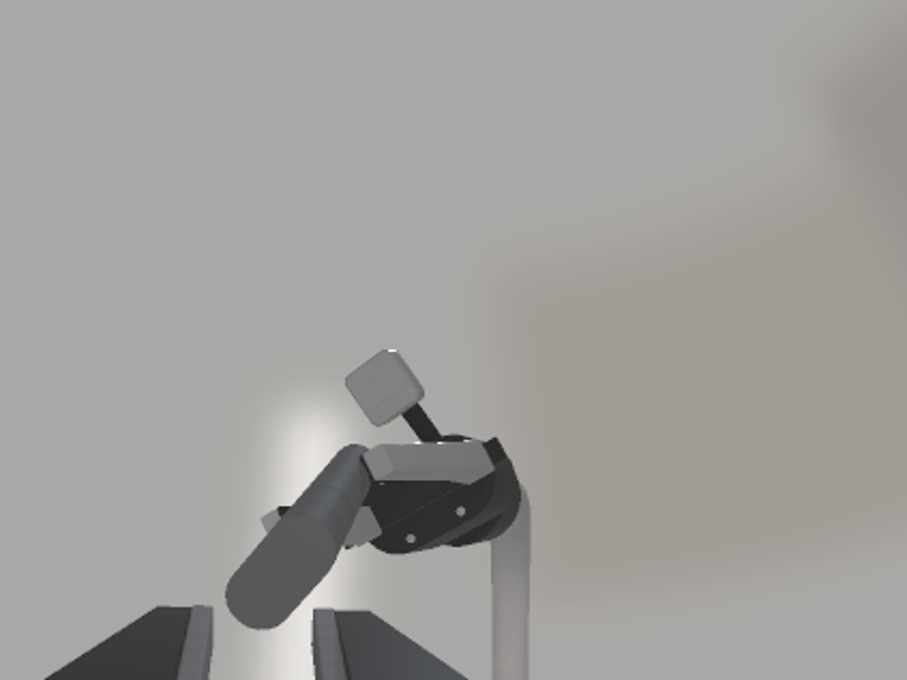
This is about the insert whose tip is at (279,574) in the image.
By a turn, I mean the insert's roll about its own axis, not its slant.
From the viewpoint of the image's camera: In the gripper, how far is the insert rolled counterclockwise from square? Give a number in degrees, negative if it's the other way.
16

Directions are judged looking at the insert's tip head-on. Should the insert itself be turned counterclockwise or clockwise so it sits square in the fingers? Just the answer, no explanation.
Clockwise

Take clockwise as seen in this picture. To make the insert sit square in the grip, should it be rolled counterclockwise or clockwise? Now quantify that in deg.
16° clockwise

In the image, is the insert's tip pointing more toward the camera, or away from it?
Toward
